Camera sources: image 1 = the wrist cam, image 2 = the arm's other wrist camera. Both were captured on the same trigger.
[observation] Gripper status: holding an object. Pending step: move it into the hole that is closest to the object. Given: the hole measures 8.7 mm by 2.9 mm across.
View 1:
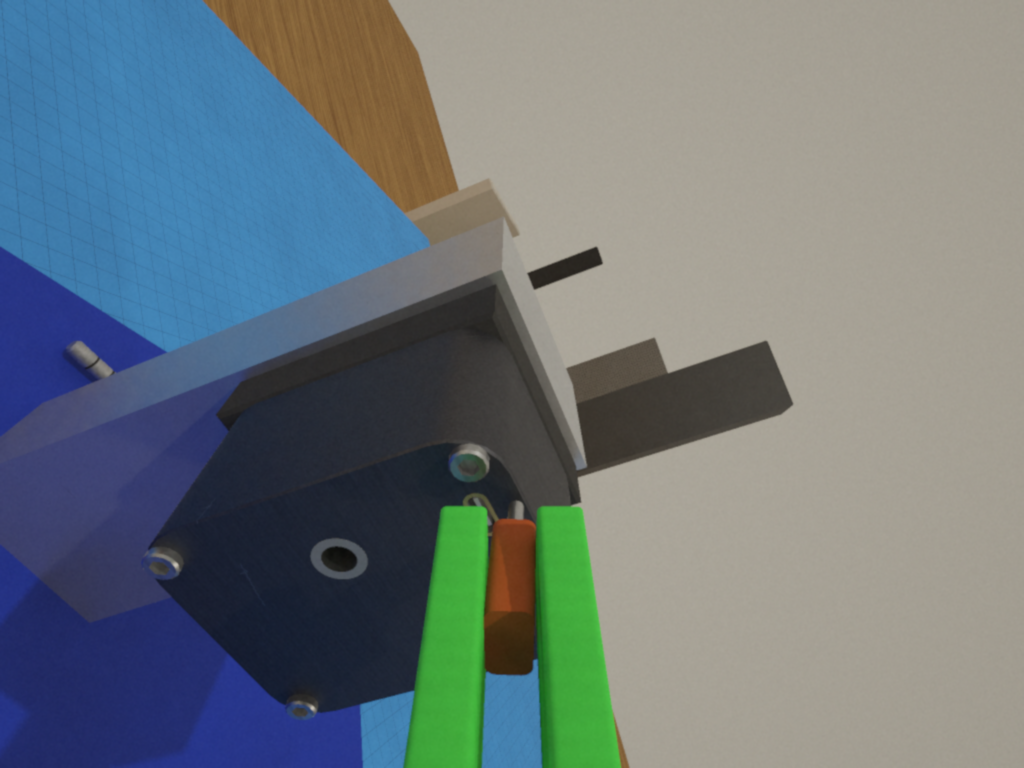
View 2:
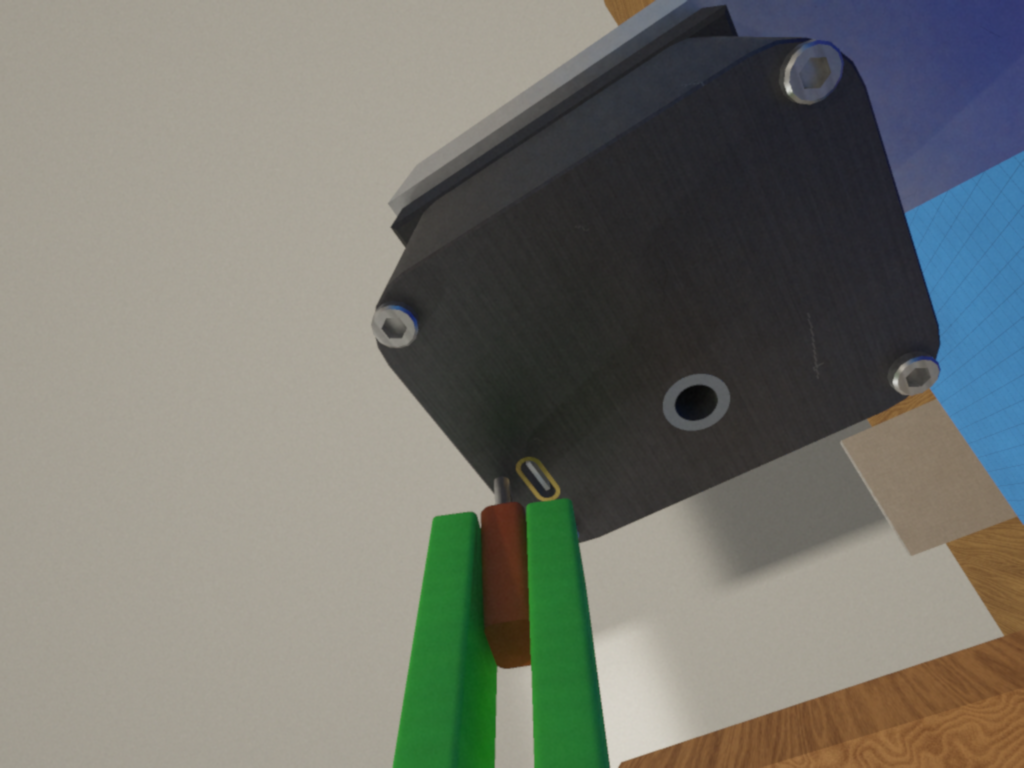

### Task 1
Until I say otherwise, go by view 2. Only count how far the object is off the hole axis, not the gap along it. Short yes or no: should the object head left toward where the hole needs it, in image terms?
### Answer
No

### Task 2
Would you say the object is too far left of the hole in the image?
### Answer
Yes

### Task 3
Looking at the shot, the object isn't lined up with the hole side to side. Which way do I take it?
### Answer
Right

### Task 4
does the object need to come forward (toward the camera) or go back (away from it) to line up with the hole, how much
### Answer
forward, 1 mm

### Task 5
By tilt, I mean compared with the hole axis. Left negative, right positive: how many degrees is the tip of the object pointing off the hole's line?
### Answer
-4°

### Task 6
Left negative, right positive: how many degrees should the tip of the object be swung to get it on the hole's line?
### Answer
4°

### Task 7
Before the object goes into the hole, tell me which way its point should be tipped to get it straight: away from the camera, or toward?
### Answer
Away

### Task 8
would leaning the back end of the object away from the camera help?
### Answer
no

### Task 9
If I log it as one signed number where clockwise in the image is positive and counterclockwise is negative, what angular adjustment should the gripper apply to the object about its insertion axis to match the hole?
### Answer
-22°
